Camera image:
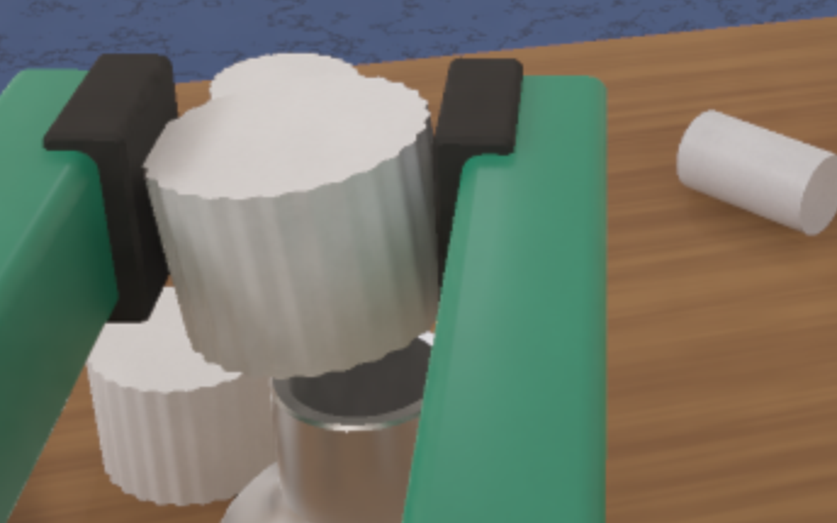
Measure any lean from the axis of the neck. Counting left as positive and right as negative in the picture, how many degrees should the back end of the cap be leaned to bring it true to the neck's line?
-6.2°

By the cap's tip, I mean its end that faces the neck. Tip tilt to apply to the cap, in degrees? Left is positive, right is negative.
+6.2°

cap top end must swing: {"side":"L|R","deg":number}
{"side":"R","deg":6.2}

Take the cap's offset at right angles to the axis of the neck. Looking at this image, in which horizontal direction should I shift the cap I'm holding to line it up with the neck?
To the right.

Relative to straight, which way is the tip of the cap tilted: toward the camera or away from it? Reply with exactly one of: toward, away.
toward

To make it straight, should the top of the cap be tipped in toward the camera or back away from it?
It should be tipped 2.7 degrees in toward the camera.

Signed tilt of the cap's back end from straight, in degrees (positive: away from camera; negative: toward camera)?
+2.7°
